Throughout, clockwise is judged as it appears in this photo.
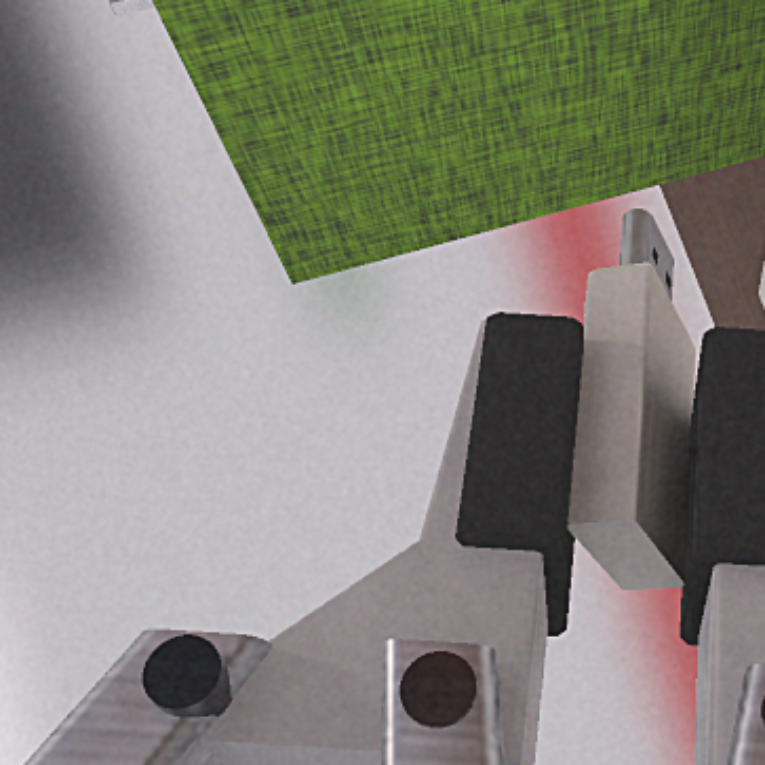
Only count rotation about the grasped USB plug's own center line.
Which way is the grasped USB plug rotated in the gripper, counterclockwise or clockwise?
Counterclockwise
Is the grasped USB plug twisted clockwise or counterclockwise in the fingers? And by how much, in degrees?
19 degrees counterclockwise
